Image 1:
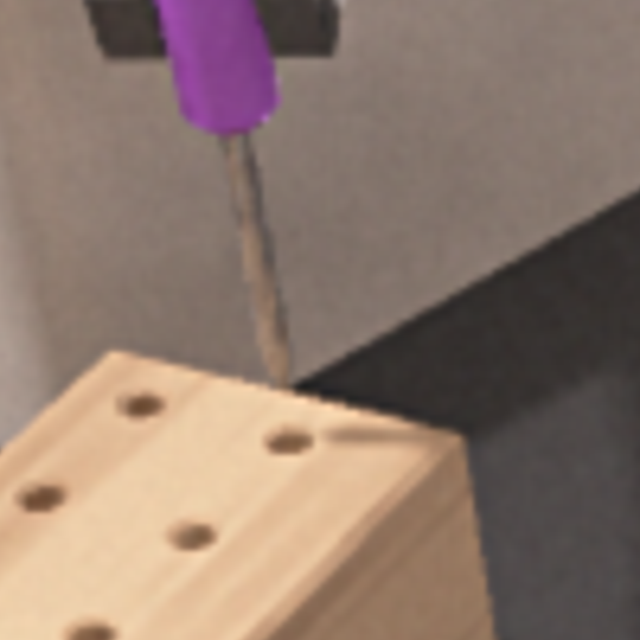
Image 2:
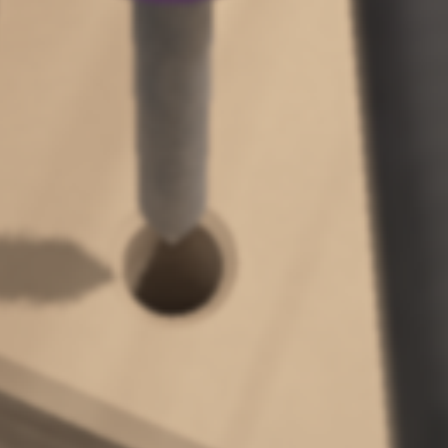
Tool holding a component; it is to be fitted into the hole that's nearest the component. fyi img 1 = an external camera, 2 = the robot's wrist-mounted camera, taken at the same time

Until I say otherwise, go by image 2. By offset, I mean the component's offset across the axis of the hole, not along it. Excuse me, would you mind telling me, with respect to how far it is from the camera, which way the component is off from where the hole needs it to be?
Too near the camera

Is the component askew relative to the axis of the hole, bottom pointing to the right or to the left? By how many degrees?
0°

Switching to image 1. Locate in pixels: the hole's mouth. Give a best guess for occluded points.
(290,438)

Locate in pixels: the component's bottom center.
(284,392)

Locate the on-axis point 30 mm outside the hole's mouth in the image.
(248,212)

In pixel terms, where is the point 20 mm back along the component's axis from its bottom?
(256,242)

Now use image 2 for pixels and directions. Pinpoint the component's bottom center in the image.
(172,238)

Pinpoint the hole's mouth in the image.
(172,261)

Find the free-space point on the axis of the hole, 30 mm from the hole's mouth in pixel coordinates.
(172,2)

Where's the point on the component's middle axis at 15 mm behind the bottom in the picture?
(172,114)

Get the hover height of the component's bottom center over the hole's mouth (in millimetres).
5.6

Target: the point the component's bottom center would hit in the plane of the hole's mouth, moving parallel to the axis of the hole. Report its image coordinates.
(172,278)

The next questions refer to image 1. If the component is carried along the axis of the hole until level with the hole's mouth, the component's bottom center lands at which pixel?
(292,433)

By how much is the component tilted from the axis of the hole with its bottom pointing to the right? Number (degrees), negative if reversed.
0
